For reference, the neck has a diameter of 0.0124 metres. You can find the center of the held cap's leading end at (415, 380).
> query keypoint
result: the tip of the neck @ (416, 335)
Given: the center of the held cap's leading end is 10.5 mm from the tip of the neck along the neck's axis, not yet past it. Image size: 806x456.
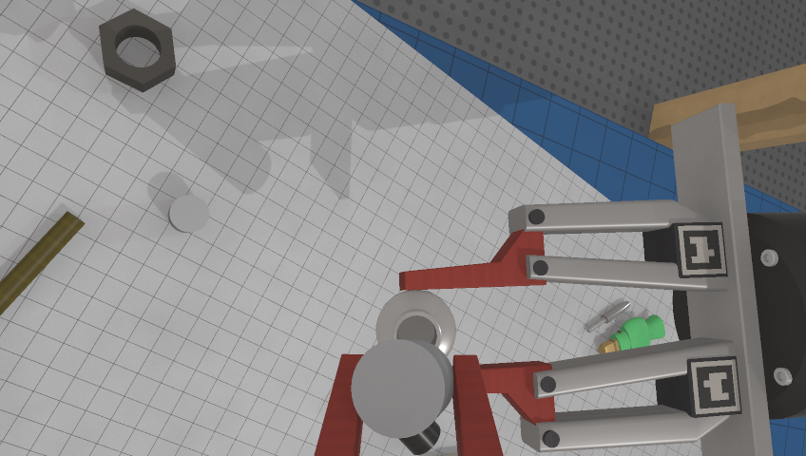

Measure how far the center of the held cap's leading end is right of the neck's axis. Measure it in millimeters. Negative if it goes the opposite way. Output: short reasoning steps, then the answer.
Leading end at (415, 380), neck at (416, 335)
Gap along the axis ≈ 10.5 mm
Pushed straight on, it lands at (414, 373)
Its miss has a component of 2.2 px left
Scale that way ≈ 3.99 px/mm
Offset = 2.2 / 3.99 = 0.6 mm
Answer: -0.6

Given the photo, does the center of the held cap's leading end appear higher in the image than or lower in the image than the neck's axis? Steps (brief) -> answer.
Leading end at (415, 380), neck at (416, 335)
Gap along the axis ≈ 10.5 mm
Pushed straight on, it lands at (414, 373)
Its miss has a component of 37.9 px down in the image
Scale that way ≈ 4.07 px/mm
Offset = 37.9 / 4.07 = 9.3 mm
Answer: Lower

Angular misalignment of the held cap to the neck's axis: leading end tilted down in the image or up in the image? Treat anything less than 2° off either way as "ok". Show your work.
Leading end at (415, 380)
20 mm back along its center line: (398, 387)
If it were straight, that would be at (416, 397)
The difference has a component of 9.7 px up in the image
At about 5.26 px/mm, that's 9.7 / 5.26 = 1.8 mm
Its rear end leans asin(1.8 / 20) = 5° that way, so its leading end points down in the image
Answer: Down

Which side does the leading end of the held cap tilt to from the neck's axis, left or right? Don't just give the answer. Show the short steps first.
Leading end at (415, 380)
20 mm back along its center line: (398, 387)
If it were straight, that would be at (416, 397)
The difference has a component of 17.3 px left
At about 5.13 px/mm, that's 17.3 / 5.13 = 3.4 mm
Its rear end leans asin(3.4 / 20) = 10° that way, so its leading end points right
Answer: Right
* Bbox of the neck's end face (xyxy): [392, 311, 441, 360]
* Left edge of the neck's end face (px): (392, 335)
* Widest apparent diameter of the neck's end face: 50 px
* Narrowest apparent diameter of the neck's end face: 49 px
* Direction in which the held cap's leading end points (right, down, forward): [0.18, 0.20, 0.96]
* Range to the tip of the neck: 14.1 cm
